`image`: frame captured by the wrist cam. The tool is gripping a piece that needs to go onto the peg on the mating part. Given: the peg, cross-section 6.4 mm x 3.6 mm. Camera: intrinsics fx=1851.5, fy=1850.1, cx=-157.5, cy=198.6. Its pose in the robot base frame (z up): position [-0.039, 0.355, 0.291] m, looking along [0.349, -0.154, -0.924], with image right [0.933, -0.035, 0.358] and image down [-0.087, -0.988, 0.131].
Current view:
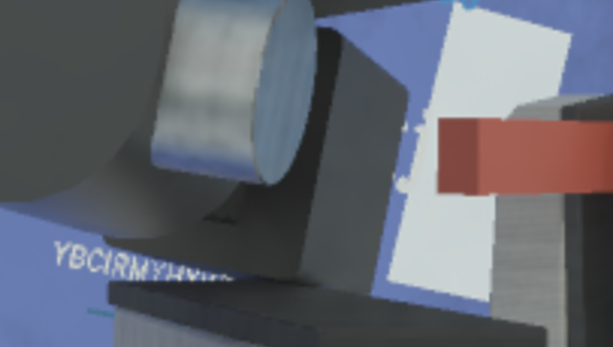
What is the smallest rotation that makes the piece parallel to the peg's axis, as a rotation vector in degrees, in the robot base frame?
[2, -15, 9]
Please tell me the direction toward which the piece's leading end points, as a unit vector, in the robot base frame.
[0.73, -0.26, -0.63]
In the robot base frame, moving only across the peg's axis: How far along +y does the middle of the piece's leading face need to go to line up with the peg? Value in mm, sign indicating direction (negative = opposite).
2
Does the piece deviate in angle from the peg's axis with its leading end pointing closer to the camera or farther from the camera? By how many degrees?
Farther, 16 deg
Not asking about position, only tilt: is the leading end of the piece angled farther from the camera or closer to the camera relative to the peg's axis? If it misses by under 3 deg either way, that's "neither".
Farther
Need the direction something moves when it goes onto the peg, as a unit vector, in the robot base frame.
[0.90, -0.12, -0.42]
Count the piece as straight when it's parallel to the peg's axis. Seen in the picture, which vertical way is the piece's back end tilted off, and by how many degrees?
Up, 7°
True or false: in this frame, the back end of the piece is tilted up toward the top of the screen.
True
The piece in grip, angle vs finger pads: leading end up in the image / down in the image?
Down
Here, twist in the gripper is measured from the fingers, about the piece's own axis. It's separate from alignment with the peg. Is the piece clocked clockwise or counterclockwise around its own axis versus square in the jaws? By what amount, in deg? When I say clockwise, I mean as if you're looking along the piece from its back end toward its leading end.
Clockwise, 8 deg
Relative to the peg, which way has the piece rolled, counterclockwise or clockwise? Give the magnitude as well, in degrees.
Clockwise, 7 deg
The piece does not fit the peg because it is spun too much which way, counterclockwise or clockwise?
clockwise
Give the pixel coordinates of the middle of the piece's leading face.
x=301, y=180
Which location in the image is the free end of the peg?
x=457, y=156
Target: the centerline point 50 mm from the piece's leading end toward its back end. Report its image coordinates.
x=45, y=54
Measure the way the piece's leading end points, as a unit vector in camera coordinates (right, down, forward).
[0.47, 0.11, 0.88]
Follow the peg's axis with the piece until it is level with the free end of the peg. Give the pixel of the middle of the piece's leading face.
x=457, y=178
